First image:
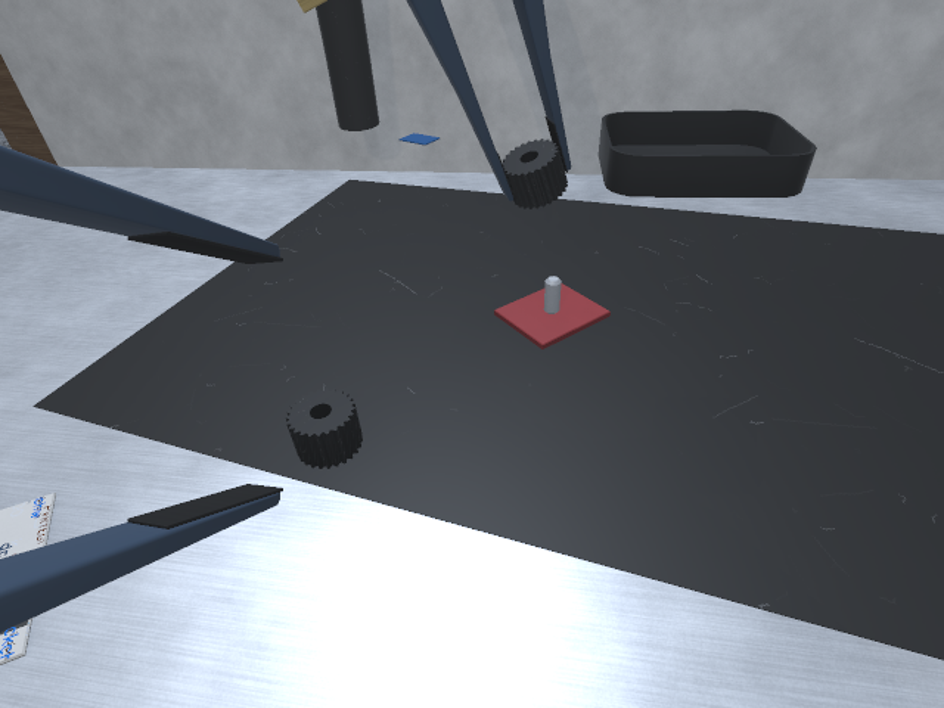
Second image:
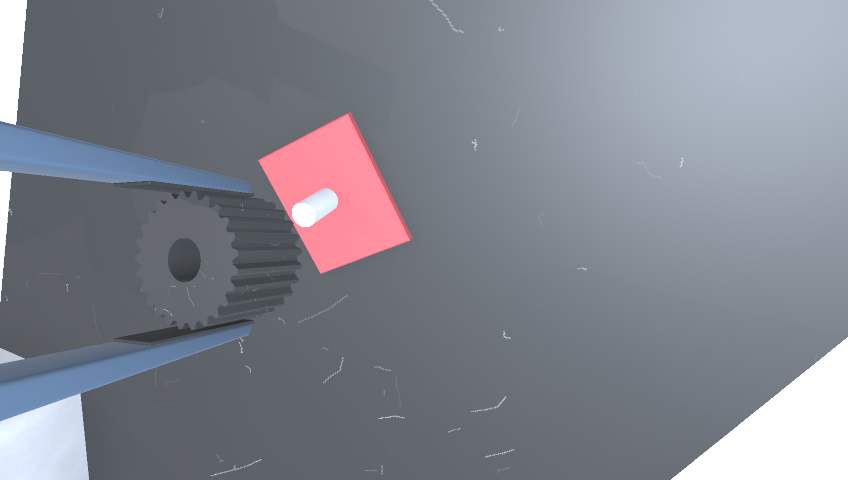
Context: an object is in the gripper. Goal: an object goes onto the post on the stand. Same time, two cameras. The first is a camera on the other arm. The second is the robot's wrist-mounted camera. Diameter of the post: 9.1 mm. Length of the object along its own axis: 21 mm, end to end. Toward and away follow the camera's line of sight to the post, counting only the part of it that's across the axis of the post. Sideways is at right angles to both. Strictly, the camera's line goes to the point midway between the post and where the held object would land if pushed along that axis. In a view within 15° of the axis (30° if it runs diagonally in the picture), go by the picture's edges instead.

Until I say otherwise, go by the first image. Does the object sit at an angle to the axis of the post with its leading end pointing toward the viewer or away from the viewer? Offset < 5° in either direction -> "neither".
away
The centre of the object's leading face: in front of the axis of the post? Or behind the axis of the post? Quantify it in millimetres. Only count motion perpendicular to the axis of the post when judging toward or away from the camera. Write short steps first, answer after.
The first image: leading end at [540, 190], post at [553, 278]
The second image: leading end at [253, 256], post at [300, 216]
Let g be the gap along the axis, d the offset away from the first image's camera, and s the offset to the right in the first image
s ≈ -9.6 mm
In the first image it looks 45.8 mm out along the axis: 0.87 g + 0.5 d + 0.01 s = 45.8
In the second image it looks 15.5 mm out along the axis: 0.58 g - 0.52 d + 0.63 s = 15.5
Solving: g = 46.7 mm, d = 10.6 mm
Answer: behind, 10.6 mm
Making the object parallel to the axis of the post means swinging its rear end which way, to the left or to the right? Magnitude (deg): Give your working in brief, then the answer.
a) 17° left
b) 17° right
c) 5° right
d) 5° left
Leading end at [540, 190]
20 mm back along its center line: [529, 158]
If it were straight, that would be at [541, 152]
The difference has a component of 11.6 px to the left
At about 1.99 px/mm, that's 11.6 / 1.99 = 5.8 mm
Its rear end leans asin(5.8 / 20) = 17° that way, so its leading end points to the right
Answer: b
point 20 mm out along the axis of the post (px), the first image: [555, 246]
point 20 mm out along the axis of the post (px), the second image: [269, 236]
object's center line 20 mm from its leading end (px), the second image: [187, 259]
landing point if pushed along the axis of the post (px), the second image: [333, 202]
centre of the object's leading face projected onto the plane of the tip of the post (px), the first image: [537, 268]
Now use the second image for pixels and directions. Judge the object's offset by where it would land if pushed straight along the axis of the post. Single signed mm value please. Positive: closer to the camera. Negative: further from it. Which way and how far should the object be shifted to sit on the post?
-14.2
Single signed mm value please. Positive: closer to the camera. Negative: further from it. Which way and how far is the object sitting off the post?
14.2
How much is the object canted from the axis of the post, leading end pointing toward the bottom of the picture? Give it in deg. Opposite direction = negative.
21
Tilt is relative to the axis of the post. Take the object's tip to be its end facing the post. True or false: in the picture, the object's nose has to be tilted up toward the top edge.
True
